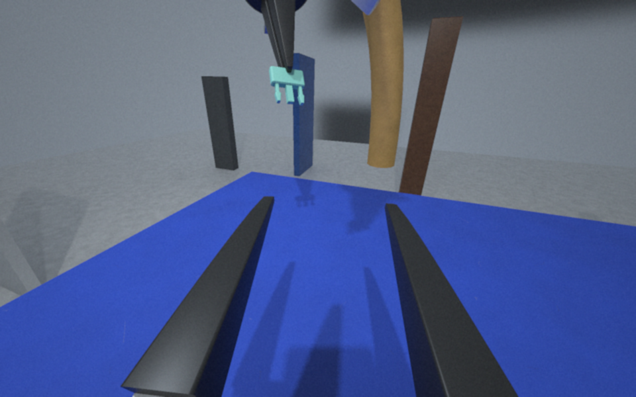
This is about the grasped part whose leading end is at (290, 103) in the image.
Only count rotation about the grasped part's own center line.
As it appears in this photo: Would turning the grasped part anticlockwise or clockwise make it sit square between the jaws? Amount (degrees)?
7° anticlockwise
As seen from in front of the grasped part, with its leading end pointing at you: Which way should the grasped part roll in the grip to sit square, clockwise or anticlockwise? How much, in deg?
7° anticlockwise
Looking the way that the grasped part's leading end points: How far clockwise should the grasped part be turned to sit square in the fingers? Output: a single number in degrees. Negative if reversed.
7
